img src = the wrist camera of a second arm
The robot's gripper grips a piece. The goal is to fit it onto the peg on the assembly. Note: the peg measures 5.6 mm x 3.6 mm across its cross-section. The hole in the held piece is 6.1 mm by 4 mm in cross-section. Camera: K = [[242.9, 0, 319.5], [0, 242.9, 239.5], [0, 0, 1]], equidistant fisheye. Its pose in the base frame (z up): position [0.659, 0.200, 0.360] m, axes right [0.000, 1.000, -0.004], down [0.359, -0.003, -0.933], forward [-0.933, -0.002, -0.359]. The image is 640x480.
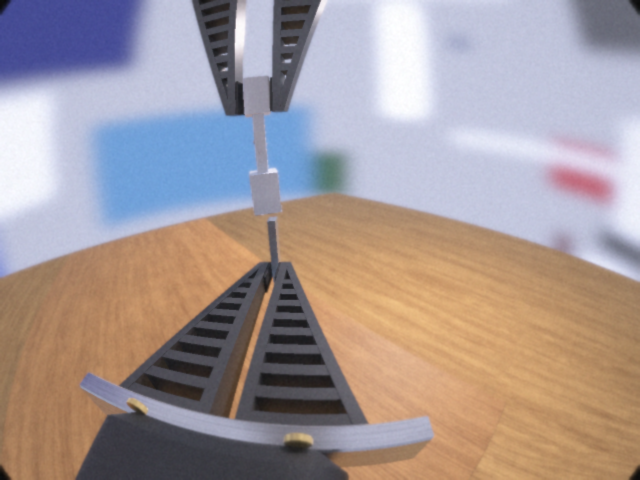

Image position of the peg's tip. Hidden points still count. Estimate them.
[272, 218]

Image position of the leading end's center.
[267, 209]

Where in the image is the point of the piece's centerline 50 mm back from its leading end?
[256, 94]

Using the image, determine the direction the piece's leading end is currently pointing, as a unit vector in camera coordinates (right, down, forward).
[0.05, 0.90, 0.42]

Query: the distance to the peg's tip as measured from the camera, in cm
10.6 cm

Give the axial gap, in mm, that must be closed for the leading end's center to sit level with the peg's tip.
4 mm

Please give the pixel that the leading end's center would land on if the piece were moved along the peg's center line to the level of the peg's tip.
[267, 217]

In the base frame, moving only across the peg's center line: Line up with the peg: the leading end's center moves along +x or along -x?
+x

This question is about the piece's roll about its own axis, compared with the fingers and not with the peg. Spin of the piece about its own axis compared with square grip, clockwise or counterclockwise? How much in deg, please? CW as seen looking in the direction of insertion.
counterclockwise, 18 degrees

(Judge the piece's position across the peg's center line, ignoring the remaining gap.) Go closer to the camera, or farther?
Closer.

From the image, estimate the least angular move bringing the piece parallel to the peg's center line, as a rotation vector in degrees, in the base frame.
[-3, 0, 0]

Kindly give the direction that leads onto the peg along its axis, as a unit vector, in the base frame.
[-0.07, 0.00, -1.00]

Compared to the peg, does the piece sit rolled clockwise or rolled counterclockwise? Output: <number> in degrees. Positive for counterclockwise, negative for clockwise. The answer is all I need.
15

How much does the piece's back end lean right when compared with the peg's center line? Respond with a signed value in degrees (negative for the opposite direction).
-3
